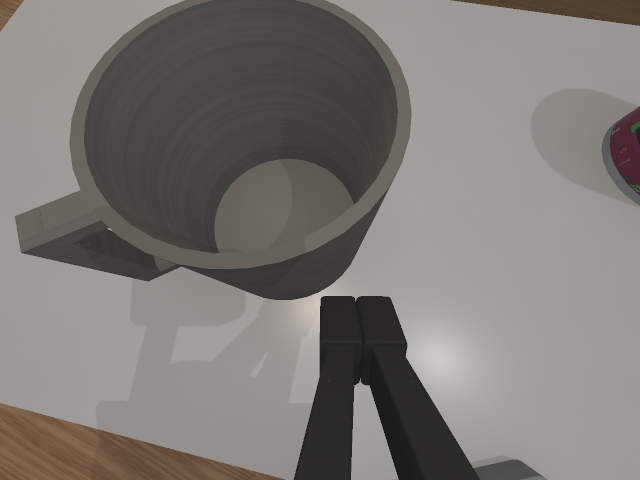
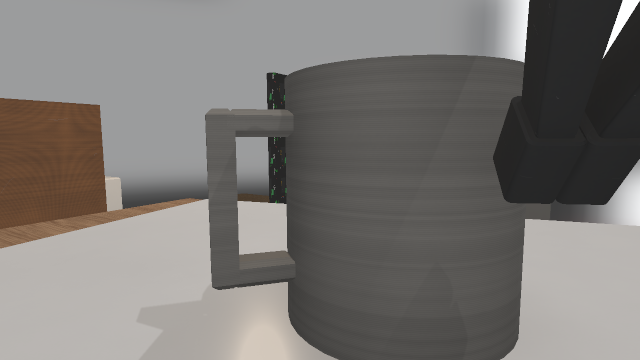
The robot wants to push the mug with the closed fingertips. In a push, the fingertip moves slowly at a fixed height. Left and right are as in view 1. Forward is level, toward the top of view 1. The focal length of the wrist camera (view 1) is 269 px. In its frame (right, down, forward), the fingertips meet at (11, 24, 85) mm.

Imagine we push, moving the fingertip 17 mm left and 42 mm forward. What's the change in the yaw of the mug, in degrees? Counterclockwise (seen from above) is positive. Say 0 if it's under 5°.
10

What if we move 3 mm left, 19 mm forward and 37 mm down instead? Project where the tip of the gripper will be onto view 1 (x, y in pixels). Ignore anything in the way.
(338, 275)

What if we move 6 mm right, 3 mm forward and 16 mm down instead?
(365, 309)

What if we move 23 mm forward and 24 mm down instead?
(346, 260)
